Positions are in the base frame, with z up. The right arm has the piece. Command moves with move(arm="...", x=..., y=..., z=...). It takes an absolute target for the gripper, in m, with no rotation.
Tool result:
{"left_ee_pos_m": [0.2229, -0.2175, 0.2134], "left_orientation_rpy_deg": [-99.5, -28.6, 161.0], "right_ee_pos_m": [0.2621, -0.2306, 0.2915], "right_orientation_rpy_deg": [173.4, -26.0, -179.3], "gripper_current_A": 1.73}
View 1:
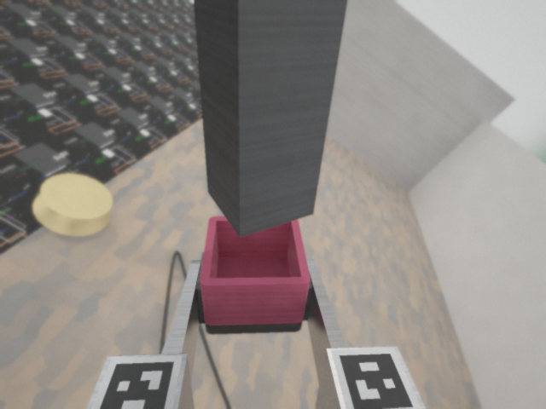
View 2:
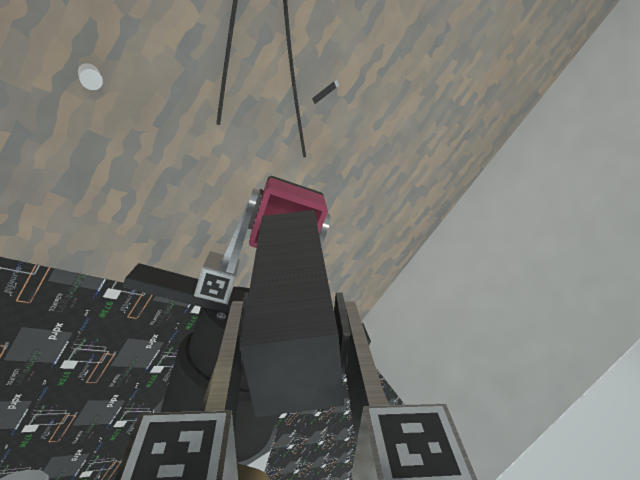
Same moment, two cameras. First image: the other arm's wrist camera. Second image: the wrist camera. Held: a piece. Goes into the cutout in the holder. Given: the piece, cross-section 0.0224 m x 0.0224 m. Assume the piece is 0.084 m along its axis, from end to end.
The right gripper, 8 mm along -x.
move(arm="right", x=0.2541, y=-0.2306, z=0.2915)
